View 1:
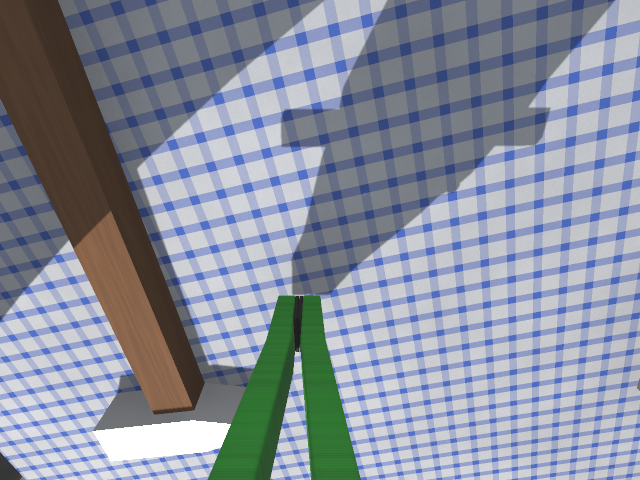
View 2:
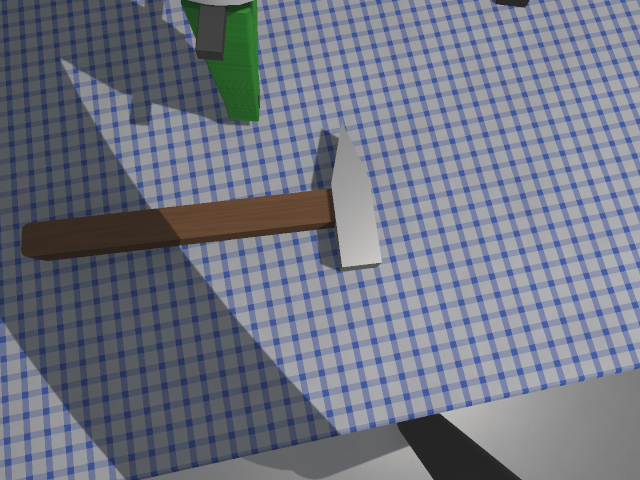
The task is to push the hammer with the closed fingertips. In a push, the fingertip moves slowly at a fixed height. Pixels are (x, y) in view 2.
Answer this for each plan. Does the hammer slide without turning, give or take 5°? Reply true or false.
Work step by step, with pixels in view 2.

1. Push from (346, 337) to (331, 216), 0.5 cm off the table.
Center of mass: (331, 211)
The line of the push goes through the center of mass.
That leaves almost no lever to turn it.
Answer: true
